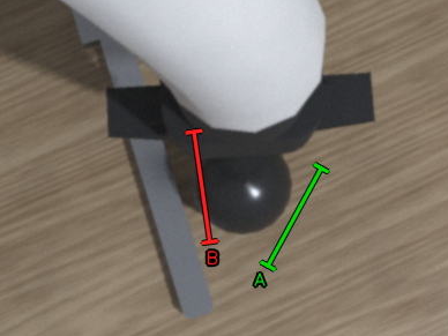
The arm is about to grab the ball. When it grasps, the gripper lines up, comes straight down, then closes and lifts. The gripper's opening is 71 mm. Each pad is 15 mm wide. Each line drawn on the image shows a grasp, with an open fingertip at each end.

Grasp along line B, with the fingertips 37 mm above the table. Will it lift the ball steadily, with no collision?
No
